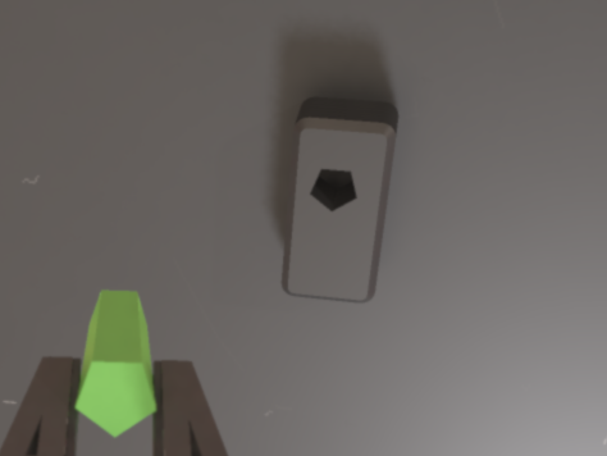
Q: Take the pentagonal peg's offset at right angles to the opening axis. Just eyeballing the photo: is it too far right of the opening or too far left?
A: It's too far left.
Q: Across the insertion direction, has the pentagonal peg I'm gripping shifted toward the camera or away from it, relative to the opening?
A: It has shifted toward the camera.
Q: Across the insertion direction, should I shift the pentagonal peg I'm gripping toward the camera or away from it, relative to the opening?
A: I should shift it away from the camera.
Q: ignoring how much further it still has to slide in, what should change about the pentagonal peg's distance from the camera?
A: make it farther
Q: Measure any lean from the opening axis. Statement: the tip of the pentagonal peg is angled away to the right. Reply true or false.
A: false
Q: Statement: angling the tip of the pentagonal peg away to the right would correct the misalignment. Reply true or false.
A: true
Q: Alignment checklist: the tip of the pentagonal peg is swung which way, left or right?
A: left
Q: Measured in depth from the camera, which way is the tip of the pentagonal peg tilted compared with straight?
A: Away from the camera
